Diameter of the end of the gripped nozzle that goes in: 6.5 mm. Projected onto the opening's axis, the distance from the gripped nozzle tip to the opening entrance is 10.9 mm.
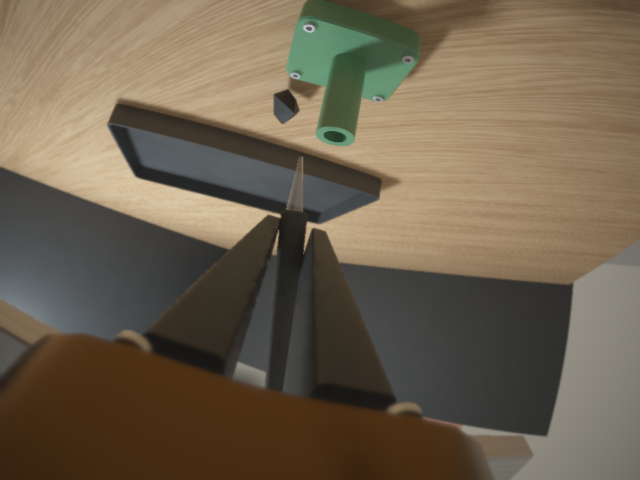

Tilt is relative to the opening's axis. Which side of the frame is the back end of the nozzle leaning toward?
Right
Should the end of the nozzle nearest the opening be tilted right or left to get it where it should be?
right
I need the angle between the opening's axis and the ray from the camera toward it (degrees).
62
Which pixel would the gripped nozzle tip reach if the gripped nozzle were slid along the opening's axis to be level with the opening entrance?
(306, 132)
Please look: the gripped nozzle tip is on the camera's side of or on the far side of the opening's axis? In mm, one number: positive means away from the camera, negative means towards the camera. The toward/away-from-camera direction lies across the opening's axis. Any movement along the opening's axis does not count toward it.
1.6
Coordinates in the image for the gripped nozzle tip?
(301, 156)
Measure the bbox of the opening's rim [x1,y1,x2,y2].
[323, 130, 346, 142]
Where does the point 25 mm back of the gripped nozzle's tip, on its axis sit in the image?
(293, 220)
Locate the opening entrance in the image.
(335, 136)
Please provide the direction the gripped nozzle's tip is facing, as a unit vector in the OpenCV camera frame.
[0.11, -0.99, -0.02]
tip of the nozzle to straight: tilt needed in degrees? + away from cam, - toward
+11°
